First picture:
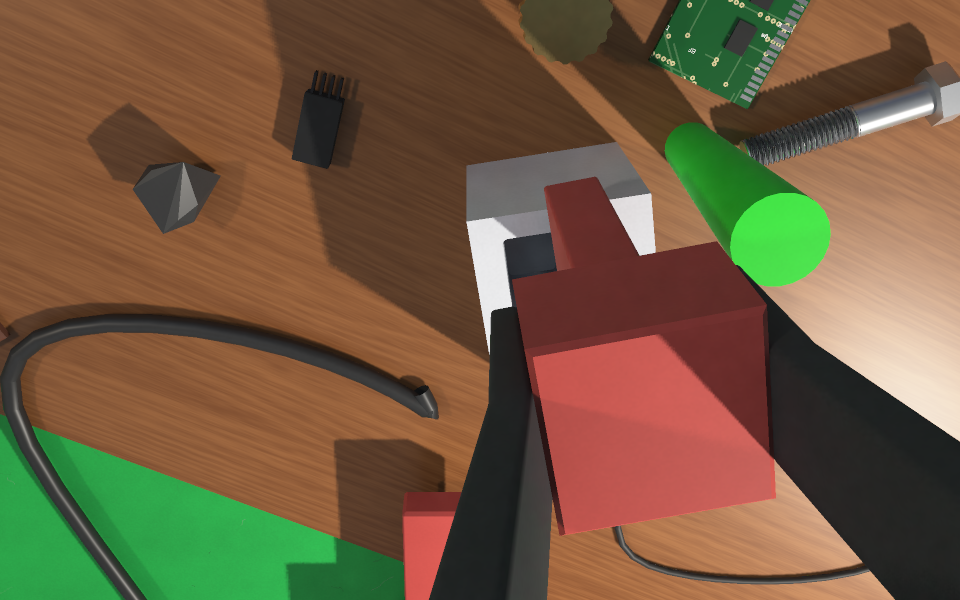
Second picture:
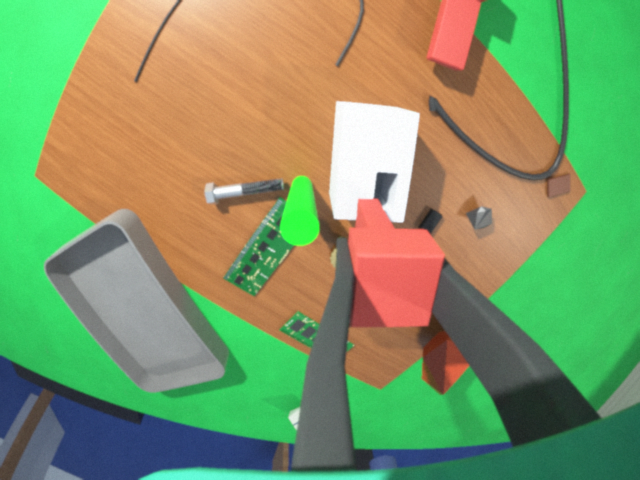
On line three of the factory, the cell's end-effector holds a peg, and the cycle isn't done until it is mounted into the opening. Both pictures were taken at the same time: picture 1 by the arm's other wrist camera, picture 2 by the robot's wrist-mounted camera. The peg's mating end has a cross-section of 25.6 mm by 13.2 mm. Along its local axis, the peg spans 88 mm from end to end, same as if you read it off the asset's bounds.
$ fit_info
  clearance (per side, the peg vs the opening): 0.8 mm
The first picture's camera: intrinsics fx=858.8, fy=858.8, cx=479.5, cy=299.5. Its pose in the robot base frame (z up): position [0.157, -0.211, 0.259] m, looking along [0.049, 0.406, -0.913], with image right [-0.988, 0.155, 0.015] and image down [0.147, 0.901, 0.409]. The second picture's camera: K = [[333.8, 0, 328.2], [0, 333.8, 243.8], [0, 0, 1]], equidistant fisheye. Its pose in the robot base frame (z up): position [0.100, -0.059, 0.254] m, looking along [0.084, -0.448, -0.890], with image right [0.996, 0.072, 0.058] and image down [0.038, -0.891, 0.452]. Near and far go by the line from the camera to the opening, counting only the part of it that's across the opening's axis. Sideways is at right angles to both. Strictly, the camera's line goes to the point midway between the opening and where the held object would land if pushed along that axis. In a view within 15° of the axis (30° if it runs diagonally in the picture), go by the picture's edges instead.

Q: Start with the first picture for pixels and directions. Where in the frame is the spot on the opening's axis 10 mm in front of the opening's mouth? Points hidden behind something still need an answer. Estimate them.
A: x=540, y=299
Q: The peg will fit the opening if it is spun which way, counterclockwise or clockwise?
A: clockwise
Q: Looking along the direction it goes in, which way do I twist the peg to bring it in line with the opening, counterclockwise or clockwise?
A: Twist it 2° clockwise.
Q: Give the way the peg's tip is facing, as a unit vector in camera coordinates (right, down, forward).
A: [-0.04, -0.43, 0.90]
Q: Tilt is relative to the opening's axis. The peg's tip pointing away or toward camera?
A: toward
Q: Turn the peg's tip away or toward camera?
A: away
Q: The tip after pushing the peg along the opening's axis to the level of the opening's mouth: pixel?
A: x=574, y=221
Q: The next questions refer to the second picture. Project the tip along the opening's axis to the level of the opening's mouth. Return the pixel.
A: x=364, y=213
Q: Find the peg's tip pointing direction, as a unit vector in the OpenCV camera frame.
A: [-0.04, -0.43, 0.90]
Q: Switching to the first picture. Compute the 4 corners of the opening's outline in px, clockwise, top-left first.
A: x=501, y=239, x=559, y=231, x=571, y=326, x=516, y=334
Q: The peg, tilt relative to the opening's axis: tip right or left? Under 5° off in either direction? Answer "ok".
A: ok
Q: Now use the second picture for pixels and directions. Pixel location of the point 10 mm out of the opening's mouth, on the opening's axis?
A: x=388, y=197
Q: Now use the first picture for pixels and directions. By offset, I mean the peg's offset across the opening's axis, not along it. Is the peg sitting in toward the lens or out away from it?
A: in
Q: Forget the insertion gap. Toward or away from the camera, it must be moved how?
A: Away from the camera
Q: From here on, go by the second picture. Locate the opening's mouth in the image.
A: x=385, y=192
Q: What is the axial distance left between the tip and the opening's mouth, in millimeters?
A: 5 mm
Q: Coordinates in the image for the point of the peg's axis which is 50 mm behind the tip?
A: x=380, y=252
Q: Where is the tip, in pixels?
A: x=366, y=216
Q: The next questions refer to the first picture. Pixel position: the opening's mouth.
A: x=537, y=284
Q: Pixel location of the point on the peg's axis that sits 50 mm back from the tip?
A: x=613, y=319
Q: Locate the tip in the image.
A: x=577, y=228
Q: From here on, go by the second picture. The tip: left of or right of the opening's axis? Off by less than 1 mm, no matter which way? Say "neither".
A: Left
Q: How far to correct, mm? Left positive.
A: -18 mm
